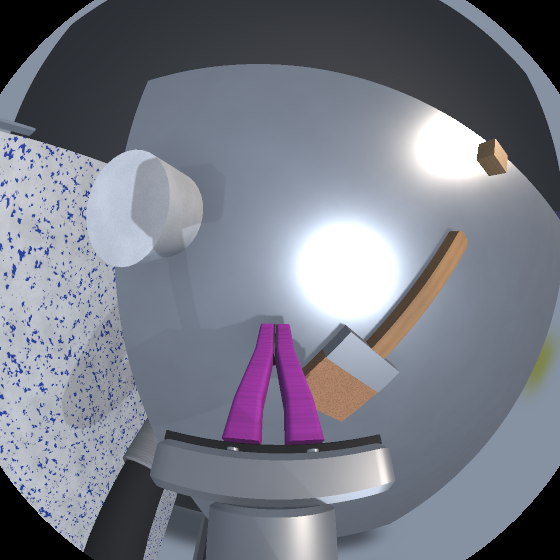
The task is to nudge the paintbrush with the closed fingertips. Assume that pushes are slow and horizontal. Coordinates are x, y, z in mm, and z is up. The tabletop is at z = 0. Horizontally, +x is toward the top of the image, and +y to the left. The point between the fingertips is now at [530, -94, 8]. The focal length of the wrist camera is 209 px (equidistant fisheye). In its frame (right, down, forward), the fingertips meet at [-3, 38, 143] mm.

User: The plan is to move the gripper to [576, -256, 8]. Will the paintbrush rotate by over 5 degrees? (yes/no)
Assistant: yes
